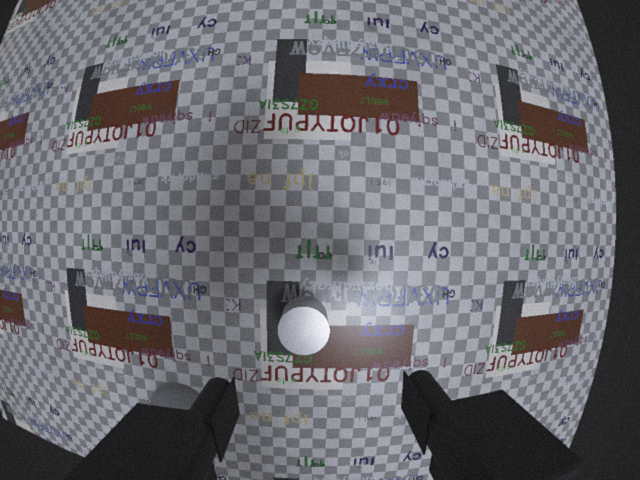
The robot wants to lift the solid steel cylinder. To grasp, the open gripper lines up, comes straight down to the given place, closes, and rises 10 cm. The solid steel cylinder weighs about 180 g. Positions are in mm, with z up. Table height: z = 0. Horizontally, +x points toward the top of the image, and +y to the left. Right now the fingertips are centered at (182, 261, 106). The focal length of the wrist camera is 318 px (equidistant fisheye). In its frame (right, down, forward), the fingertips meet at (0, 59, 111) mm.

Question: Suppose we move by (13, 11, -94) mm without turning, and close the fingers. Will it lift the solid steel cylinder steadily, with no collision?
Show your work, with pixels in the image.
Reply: Open fingertips: (252, 305) and (349, 302)
Their height above the table: 11 mm
Way in: clear.
The fingers overlap it by 19 mm from their tips.
Width at the pads: 29 mm
Once gripped, the pads press on it about 15° from head-on.
Weight: about 180 g
Center of mass: (304, 324), 11 mm horizontally from the middle of where it's gripped
The pads can hold that.
Answer: Yes.

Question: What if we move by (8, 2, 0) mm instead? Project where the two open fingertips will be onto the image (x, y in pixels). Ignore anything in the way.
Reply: (230, 377) and (398, 372)

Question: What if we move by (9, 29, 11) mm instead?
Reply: (154, 381) and (329, 388)

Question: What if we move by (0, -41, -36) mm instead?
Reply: (337, 360) and (459, 348)
